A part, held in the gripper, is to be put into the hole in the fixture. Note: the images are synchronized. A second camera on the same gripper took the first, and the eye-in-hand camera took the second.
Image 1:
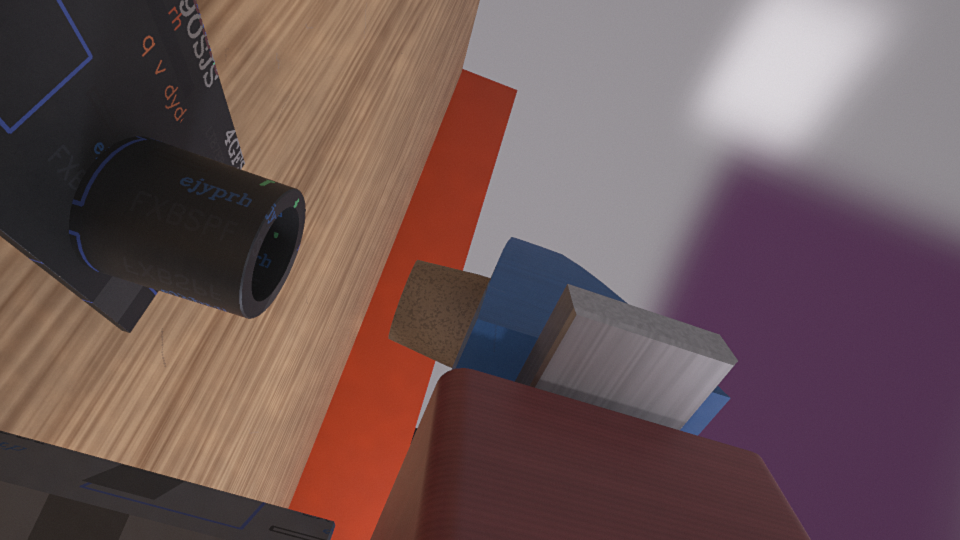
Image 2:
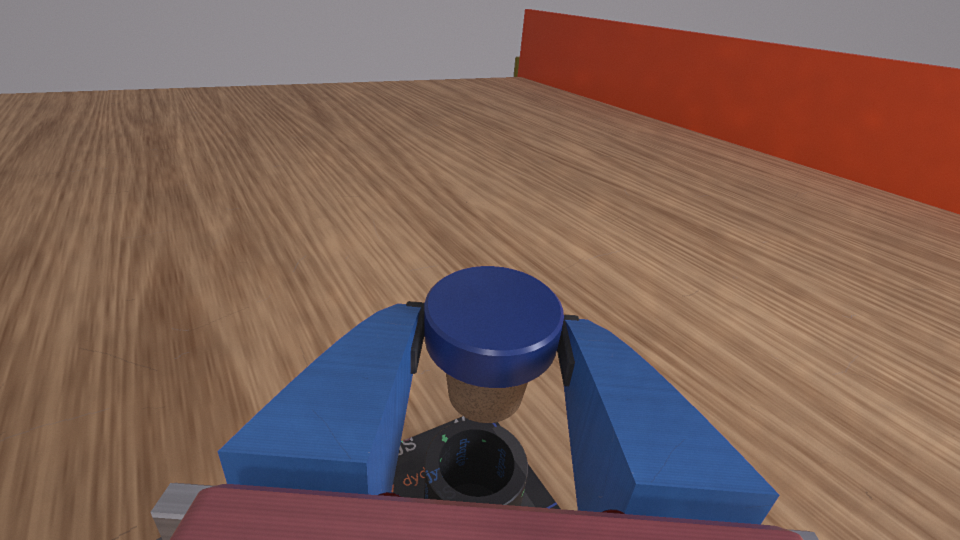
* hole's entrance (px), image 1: (277, 254)
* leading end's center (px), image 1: (403, 299)
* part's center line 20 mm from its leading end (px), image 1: (467, 321)
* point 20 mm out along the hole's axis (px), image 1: (344, 276)
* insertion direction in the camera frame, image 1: [-0.94, -0.32, -0.10]
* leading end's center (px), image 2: (485, 392)
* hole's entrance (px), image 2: (476, 460)
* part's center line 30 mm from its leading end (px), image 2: (492, 324)
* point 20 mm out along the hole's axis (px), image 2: (480, 425)
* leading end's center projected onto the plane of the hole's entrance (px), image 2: (477, 463)
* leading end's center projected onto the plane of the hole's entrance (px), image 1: (275, 256)
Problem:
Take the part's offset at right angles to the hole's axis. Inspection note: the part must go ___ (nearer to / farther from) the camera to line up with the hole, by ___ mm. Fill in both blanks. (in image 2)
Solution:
Farther from, 1.2 mm
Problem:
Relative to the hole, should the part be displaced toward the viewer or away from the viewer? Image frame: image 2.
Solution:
Away from the viewer
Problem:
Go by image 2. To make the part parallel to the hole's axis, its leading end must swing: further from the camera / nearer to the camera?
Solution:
nearer
